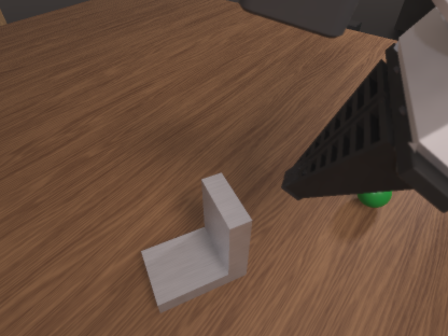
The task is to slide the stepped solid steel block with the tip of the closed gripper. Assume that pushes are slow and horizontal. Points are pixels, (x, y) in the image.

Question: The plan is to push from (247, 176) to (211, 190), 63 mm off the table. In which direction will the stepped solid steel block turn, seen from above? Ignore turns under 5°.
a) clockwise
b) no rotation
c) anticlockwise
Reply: c
